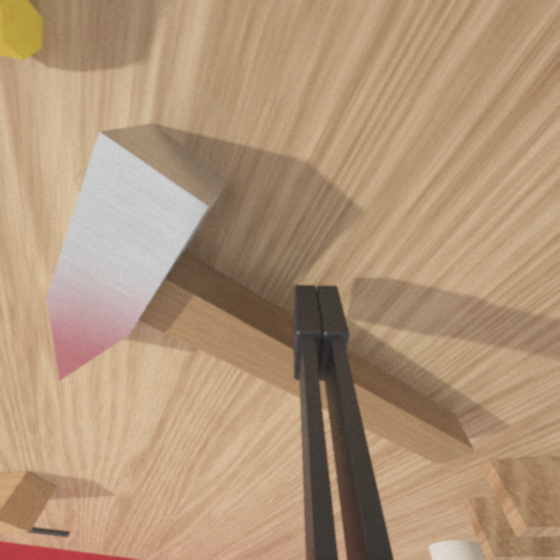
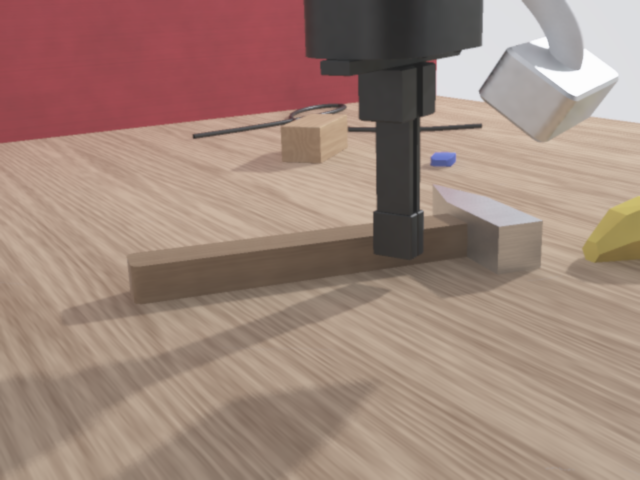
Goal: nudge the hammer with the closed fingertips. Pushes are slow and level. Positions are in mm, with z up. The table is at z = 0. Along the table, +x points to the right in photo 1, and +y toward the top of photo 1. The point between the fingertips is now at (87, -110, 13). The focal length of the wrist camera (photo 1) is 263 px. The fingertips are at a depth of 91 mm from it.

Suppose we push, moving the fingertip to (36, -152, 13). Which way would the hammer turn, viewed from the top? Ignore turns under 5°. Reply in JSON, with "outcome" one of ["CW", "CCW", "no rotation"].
{"outcome": "CW"}

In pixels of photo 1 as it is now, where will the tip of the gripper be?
(190, 379)

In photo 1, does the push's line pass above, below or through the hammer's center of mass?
Below it
